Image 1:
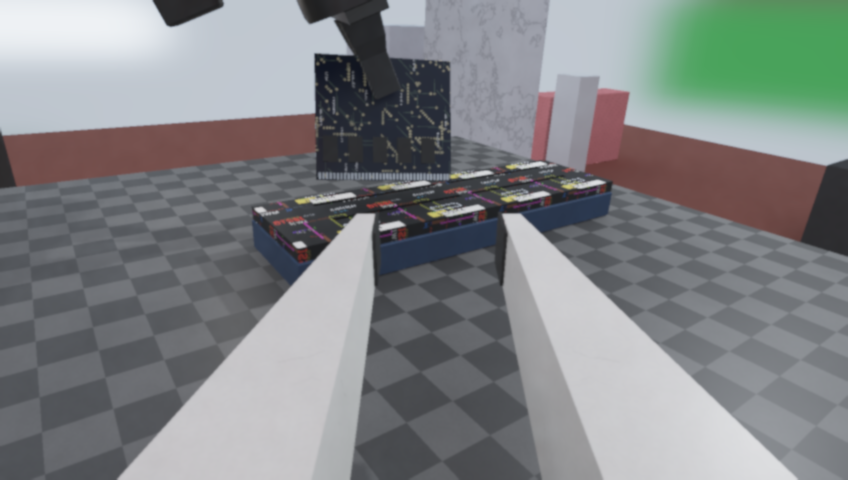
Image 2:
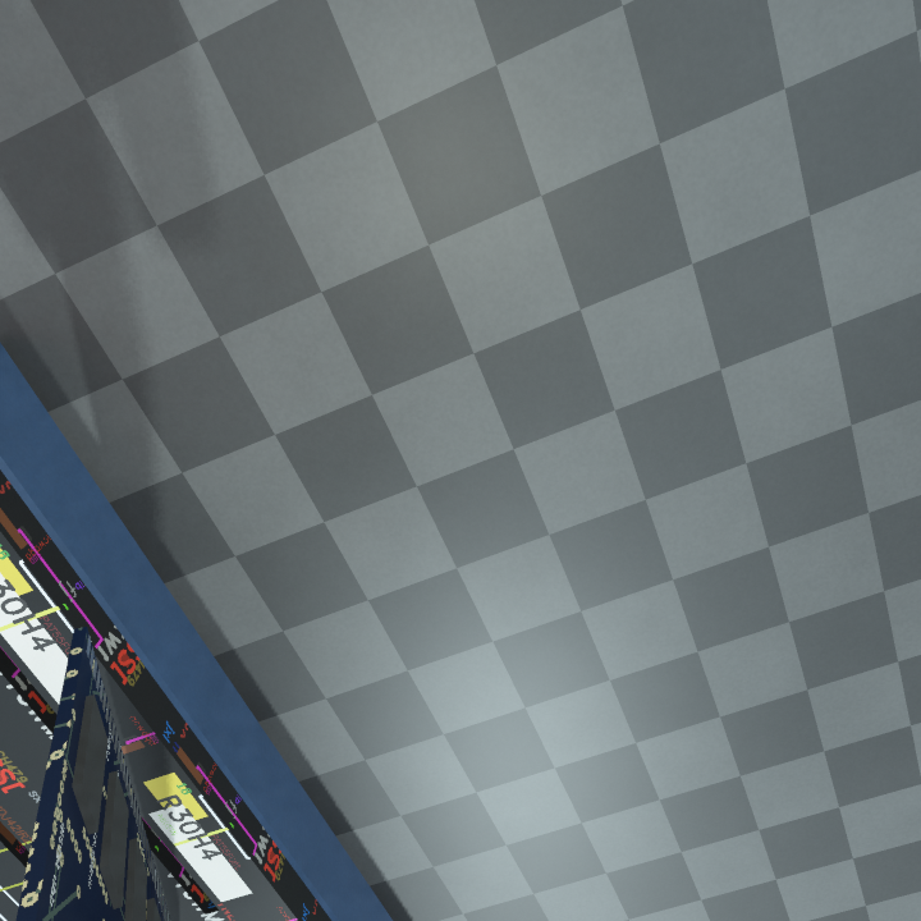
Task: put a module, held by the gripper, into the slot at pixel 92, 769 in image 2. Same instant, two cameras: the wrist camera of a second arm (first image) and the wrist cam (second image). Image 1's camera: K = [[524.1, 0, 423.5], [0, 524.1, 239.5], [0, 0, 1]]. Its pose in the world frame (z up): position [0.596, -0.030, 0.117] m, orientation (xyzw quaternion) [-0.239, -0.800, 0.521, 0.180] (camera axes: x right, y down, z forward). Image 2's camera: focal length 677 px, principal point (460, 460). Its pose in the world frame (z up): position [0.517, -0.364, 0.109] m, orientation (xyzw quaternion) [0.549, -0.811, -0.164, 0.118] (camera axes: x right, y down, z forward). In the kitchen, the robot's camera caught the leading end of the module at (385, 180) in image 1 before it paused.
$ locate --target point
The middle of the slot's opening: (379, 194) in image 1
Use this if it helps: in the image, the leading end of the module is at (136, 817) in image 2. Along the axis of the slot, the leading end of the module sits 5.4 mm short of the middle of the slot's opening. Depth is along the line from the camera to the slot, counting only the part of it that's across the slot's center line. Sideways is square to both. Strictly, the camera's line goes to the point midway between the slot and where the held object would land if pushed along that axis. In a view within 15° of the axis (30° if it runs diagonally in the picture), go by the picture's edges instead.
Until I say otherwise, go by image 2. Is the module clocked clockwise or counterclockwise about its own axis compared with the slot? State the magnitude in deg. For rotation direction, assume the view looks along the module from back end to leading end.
22° clockwise
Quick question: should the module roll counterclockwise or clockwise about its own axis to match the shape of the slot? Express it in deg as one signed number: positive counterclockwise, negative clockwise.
22
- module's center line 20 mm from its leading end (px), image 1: (385, 145)
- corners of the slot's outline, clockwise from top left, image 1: (312, 204), (434, 183), (437, 185), (315, 206)
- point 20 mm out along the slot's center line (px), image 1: (379, 159)
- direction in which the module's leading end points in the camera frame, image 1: [0.01, 1.00, 0.05]
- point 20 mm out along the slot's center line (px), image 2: (23, 885)
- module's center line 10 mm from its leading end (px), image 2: (133, 873)
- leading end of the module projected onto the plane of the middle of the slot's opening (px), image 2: (149, 789)
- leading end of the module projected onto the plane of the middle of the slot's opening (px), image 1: (385, 189)
